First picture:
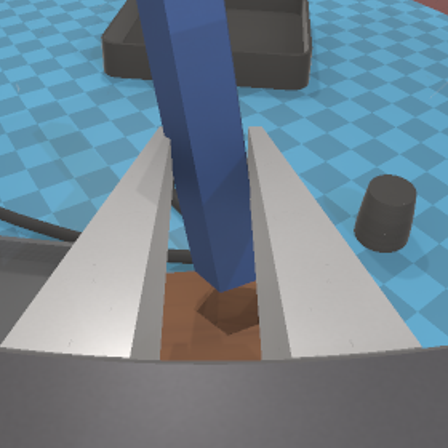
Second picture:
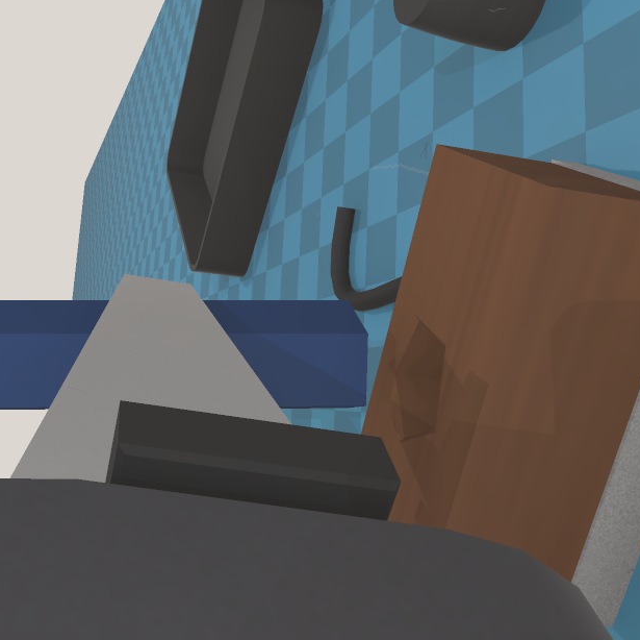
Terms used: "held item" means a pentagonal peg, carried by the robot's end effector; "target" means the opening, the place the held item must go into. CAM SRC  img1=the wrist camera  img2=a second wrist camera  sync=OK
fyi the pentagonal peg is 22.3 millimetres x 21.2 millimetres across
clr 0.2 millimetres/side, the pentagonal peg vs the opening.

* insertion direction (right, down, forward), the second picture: [0.99, 0.15, 0.08]
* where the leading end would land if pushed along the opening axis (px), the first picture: (230, 289)
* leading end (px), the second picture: (352, 358)

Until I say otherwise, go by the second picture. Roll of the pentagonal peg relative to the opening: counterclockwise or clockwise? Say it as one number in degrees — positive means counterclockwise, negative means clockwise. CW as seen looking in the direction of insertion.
-7
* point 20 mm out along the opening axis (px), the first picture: (236, 259)
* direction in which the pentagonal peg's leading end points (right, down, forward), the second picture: [1.00, 0.00, 0.04]
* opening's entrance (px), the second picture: (414, 380)
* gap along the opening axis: 10.1 mm
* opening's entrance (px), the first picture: (234, 305)

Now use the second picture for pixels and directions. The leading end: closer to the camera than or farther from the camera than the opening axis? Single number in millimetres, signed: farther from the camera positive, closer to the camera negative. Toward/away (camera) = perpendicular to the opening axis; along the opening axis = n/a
7.2

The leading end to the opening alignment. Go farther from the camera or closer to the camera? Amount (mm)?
closer, 7.2 mm

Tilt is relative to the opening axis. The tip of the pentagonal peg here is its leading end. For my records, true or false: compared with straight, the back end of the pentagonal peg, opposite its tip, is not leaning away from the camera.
False
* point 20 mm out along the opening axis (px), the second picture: (313, 366)

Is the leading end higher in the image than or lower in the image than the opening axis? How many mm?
higher, 2.6 mm
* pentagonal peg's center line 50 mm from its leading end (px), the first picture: (207, 133)

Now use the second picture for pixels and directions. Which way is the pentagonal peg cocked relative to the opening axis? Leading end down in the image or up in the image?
up
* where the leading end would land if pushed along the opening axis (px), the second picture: (400, 365)
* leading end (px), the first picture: (231, 266)
